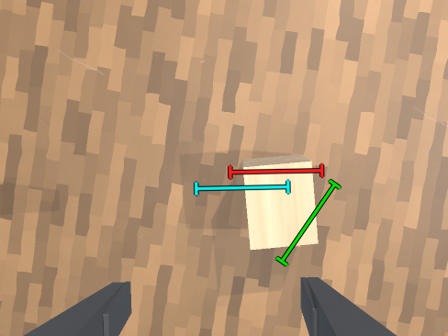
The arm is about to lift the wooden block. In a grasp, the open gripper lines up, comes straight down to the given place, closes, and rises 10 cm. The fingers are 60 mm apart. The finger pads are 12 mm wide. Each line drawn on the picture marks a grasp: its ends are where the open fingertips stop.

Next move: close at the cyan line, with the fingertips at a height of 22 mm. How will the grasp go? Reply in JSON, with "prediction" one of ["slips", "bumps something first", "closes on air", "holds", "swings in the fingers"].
{"prediction": "bumps something first"}
